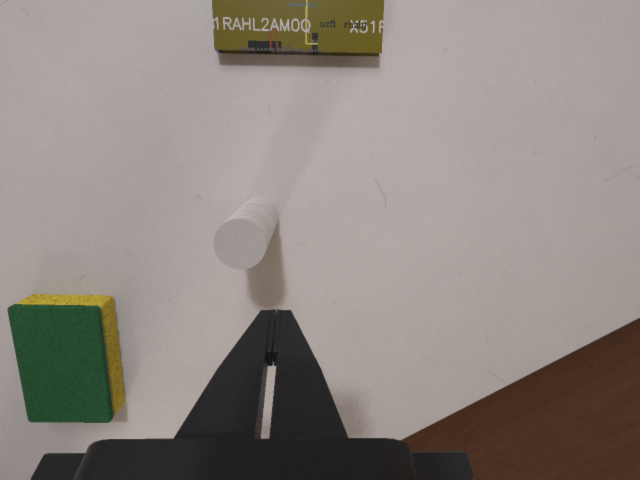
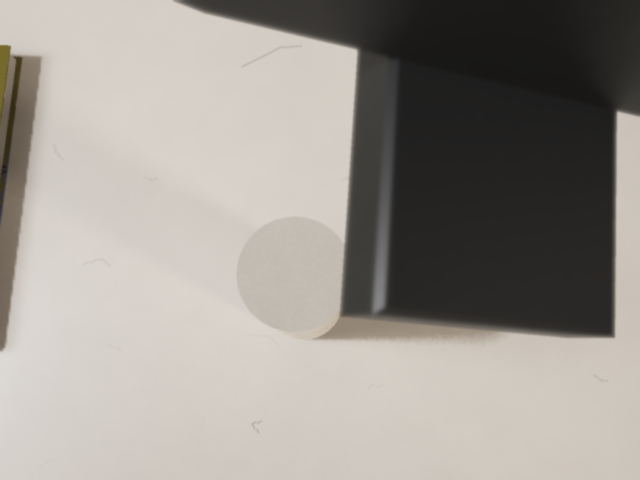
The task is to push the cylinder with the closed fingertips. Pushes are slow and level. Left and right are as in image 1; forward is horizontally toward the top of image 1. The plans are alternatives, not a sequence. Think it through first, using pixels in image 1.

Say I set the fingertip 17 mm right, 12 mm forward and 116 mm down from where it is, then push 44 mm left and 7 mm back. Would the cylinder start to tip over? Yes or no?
Center of mass: [251, 227]
Path: [317, 217] to [248, 228]
The push is 68 mm up, and the edge of the base is 15 mm past the center of mass.
Tipping takes table friction over about 0.2, and most tables have more.
Answer: Yes

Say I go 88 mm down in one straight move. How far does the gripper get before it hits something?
Path of the gripper's tip: [276, 316] to [289, 248]
Height above the table: 184 mm to 97 mm
Nothing is in the way.
Answer: All the way

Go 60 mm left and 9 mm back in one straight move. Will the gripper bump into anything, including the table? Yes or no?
Path of the gripper's tip: [276, 316] to [102, 342]
Height above the table: 184 mm to 184 mm
Nothing is in the way.
Answer: No
